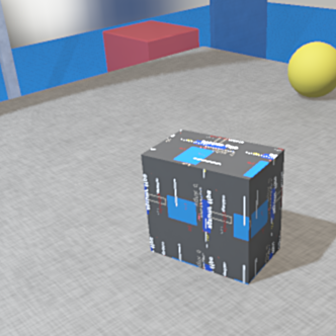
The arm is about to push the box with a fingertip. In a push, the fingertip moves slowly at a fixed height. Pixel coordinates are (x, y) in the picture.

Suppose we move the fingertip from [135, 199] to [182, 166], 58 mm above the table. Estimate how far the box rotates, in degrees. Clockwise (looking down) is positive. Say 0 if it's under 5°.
43

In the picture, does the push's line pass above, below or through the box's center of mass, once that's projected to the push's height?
Above it

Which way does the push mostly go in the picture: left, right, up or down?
right
